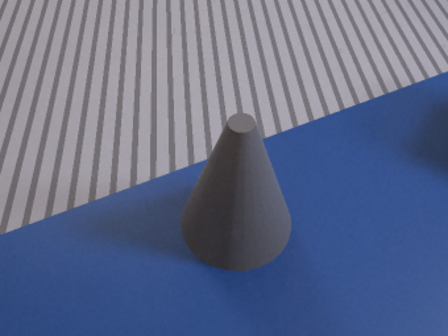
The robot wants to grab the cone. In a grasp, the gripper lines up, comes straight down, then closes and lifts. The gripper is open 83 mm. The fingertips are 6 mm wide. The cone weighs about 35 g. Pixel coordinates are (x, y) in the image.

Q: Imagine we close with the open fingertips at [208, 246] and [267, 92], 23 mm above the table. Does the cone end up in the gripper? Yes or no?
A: Yes
